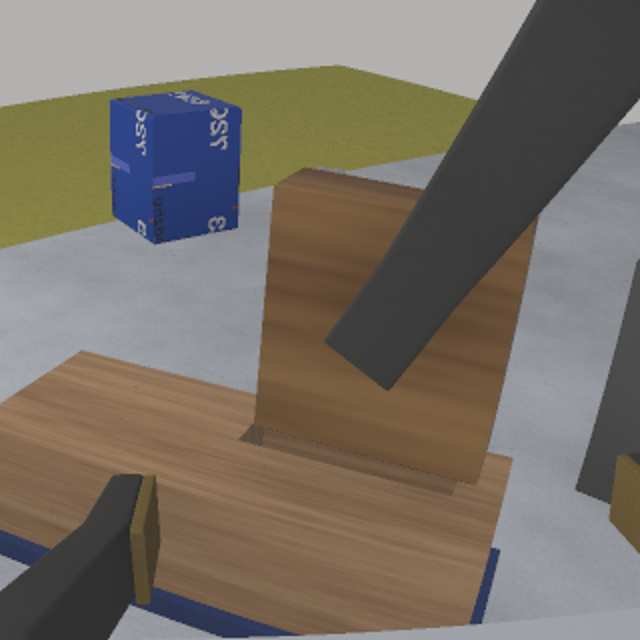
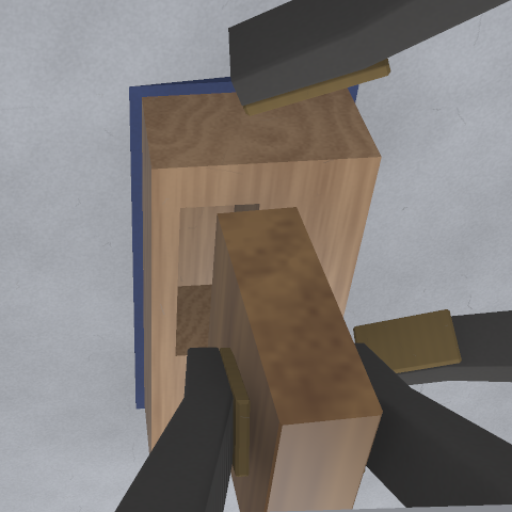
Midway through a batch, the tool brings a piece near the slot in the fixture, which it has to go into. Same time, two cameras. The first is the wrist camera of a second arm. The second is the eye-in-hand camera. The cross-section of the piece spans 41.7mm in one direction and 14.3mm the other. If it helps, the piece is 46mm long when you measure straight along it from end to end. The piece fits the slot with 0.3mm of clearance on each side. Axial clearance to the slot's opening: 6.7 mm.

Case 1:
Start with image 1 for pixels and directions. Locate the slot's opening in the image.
[353, 450]
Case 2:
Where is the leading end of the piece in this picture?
[373, 437]
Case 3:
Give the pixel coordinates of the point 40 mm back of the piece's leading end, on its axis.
[405, 229]
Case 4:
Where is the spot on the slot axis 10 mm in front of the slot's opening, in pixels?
[360, 404]
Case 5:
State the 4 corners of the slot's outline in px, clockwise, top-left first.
[266, 408], [465, 459], [451, 496], [237, 440]
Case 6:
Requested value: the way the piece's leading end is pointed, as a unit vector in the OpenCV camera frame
[-0.07, 0.88, 0.47]
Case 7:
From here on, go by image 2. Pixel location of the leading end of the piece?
[247, 293]
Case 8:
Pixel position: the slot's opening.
[214, 286]
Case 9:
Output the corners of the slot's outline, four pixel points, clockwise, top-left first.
[180, 208], [259, 203], [242, 352], [175, 356]
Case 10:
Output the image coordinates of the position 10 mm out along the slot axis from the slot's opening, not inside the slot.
[221, 322]
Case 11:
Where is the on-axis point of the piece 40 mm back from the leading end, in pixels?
[302, 470]
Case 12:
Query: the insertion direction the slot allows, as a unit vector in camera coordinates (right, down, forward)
[-0.06, -0.68, 0.73]
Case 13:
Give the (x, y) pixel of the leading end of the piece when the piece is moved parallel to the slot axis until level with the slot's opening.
[241, 269]
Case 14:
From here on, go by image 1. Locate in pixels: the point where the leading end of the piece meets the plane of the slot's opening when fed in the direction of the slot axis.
[368, 468]
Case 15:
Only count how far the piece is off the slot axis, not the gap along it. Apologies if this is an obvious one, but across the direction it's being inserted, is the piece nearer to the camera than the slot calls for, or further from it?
nearer
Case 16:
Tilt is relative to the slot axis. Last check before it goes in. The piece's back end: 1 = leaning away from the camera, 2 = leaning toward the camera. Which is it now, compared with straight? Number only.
2
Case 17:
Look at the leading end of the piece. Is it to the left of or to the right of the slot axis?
right
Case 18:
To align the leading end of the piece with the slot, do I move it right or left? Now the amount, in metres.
left, 0.0033 m
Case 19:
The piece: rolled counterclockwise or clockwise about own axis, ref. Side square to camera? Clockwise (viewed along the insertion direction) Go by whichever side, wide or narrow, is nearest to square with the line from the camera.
clockwise
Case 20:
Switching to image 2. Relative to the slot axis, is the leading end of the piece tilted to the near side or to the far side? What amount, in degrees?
far side, 0.3 degrees
